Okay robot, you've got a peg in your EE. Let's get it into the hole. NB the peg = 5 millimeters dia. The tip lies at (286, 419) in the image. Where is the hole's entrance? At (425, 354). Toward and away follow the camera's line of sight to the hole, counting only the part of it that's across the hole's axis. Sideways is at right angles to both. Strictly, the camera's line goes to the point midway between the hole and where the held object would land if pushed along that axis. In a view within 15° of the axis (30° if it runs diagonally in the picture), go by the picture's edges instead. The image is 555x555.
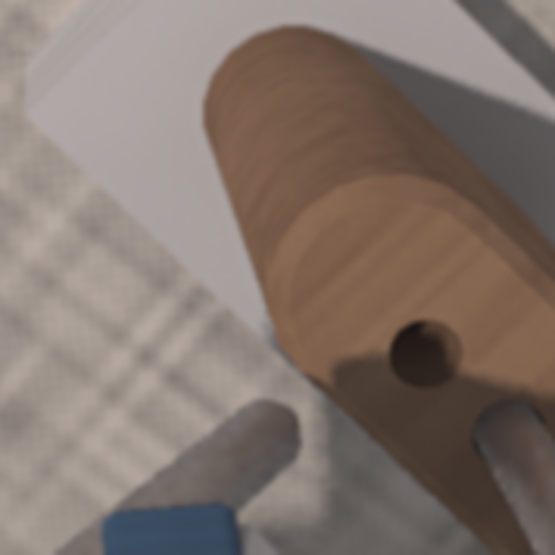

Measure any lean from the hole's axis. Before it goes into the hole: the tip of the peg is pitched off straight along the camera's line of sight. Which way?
Away from the lens
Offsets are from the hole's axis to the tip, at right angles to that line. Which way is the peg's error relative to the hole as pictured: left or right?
Left
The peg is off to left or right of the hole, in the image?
Left
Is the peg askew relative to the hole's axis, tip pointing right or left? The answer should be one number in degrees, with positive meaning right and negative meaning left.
28
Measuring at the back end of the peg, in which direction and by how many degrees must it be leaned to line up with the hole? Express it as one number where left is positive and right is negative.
-28°
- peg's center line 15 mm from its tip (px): (193, 496)
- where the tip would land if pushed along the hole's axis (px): (278, 396)
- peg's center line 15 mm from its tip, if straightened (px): (327, 545)
